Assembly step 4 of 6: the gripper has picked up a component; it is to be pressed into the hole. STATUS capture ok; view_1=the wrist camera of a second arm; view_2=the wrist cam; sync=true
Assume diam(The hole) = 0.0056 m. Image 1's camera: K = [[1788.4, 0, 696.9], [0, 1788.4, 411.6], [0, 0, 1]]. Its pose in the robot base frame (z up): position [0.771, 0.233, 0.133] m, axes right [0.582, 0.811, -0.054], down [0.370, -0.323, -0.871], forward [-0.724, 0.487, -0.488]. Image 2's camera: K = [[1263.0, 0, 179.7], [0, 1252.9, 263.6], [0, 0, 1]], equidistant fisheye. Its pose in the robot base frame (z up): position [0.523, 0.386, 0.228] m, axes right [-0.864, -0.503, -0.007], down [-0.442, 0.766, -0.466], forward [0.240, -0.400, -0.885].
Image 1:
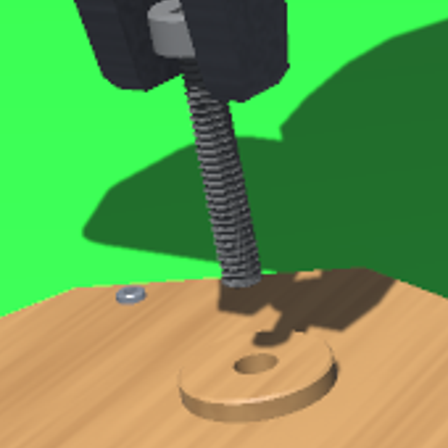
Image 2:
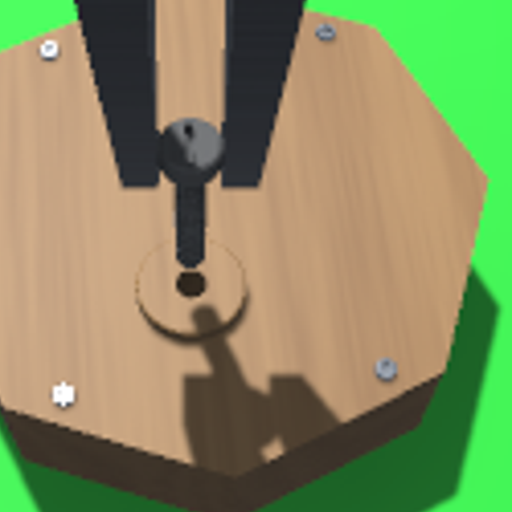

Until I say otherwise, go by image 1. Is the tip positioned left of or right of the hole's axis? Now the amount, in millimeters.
Right, 0.5 mm
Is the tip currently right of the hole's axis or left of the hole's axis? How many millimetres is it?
Right, 0.5 mm
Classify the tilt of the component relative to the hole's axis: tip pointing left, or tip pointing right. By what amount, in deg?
0°
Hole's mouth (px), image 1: (255, 363)
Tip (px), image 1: (243, 280)
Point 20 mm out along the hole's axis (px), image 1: (226, 216)
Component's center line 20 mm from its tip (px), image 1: (212, 125)
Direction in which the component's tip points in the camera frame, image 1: [0.05, 0.87, 0.49]
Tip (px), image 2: (190, 255)
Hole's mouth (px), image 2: (191, 283)
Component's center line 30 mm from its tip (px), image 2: (190, 159)
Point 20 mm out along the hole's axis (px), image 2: (191, 228)
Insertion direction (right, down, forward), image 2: [0.01, 0.47, 0.88]
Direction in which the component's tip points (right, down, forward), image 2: [0.01, 0.47, 0.88]
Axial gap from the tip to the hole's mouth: 11.4 mm
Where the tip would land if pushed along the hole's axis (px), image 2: (190, 286)
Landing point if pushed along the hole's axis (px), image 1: (259, 362)
